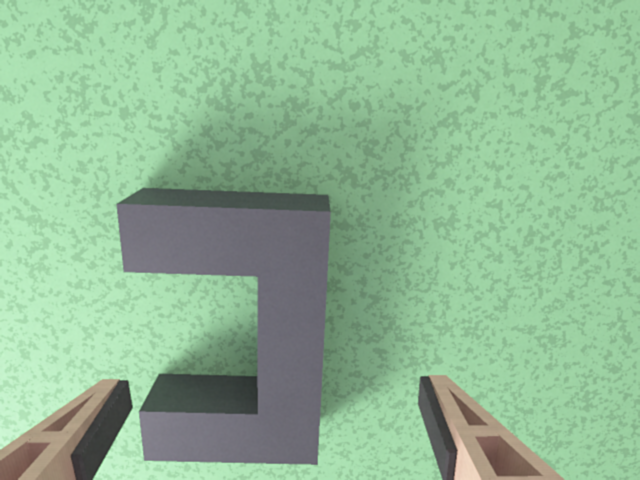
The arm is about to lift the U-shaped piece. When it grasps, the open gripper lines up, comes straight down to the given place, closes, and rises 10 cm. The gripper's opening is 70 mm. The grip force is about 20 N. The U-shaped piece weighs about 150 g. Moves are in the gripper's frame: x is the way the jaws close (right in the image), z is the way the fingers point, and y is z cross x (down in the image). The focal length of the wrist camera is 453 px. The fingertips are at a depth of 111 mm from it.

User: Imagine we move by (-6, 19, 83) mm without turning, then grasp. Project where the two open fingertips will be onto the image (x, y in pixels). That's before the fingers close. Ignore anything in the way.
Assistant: (197, 304) and (359, 302)

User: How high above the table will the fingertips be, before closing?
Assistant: 13 mm

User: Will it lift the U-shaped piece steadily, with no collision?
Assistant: Yes.
